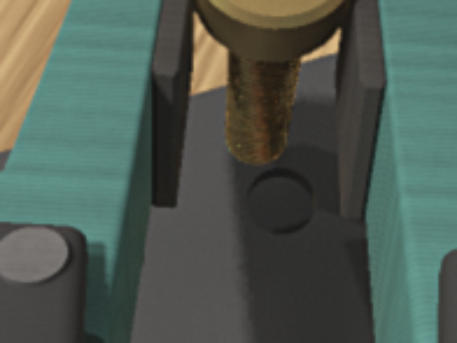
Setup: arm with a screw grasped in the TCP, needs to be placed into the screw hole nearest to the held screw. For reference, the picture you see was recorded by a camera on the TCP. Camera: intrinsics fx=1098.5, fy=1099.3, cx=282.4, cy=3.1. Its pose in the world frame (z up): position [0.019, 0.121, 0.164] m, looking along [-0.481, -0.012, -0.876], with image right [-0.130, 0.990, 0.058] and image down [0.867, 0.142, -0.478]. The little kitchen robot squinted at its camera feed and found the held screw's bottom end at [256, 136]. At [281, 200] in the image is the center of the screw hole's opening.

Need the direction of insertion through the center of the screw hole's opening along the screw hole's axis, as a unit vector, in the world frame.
[0.00, 0.00, -1.00]
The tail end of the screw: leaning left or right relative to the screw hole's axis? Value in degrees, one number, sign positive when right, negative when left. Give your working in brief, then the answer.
Leading end at [256, 136]
30 mm back along its center line: [267, 23]
If it were straight, that would be at [267, 26]
The difference has a component of 0.5 px right
At about 9.9 px/mm, that's 0.5 / 9.9 = 0.1 mm
Its tail end leans asin(0.1 / 30) = 0° that way
Answer: 0
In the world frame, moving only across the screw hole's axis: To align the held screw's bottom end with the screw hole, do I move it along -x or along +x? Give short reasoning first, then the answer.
Move right ≈ 4.2 mm, along [-0.01, 1.00, 0.00]
Move to the far side ≈ -5.7 mm, along [-1.00, -0.01, 0.00]
x: 4.2 × -0.01 + -5.7 × -1.0 = 5.7 mm
Answer: +x
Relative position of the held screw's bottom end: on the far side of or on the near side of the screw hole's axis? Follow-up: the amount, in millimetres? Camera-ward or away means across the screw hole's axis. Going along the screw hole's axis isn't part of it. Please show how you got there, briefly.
Leading end at [256, 136], screw hole at [281, 200]
Gap along the axis ≈ 6.3 mm
Pushed straight in, it lands at [254, 154]
Its miss has a component of 42.3 px to the far side
Scale that way ≈ 7.41 px/mm
Offset = 42.3 / 7.41 = 5.7 mm
Answer: Far side, 5.7 mm
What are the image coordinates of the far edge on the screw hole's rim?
[285, 168]
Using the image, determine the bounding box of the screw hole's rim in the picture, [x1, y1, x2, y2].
[246, 167, 315, 234]
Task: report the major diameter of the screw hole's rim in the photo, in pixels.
70 px
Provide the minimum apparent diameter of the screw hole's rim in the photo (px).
66 px
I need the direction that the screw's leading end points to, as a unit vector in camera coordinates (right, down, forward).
[-0.06, 0.49, 0.87]
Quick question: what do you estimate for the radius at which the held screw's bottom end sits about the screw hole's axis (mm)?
7.1 mm
